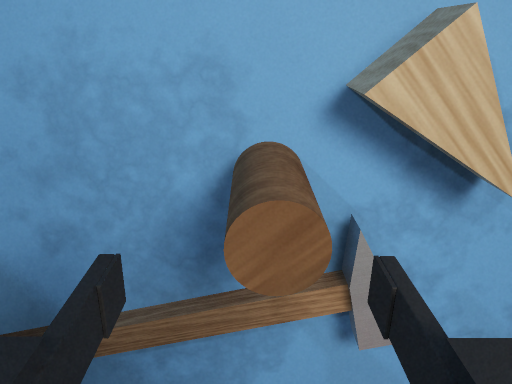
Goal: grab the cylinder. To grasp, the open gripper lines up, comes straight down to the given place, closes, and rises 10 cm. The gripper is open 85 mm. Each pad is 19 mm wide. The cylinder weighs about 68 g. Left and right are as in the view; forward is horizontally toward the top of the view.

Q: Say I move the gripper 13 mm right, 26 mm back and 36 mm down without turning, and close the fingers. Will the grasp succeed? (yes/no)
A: no

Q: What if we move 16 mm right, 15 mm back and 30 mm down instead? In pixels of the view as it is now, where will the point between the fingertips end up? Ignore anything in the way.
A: [284, 267]

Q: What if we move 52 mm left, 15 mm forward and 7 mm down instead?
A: [97, 232]

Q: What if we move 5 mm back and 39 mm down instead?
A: [248, 237]

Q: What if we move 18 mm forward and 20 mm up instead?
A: [246, 265]

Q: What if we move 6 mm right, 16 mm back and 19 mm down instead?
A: [262, 284]

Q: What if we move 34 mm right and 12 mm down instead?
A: [339, 259]

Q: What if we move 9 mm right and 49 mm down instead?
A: [268, 218]
